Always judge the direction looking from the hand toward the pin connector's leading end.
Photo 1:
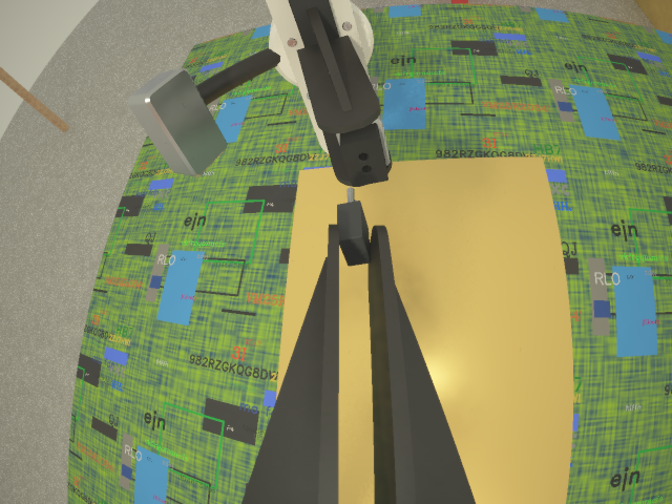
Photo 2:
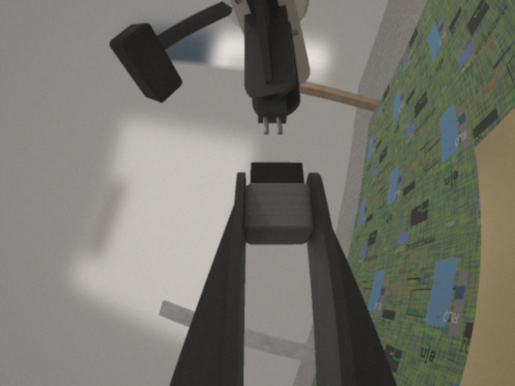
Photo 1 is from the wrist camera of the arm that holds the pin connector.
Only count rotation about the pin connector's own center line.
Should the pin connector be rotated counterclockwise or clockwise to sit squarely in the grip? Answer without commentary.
clockwise
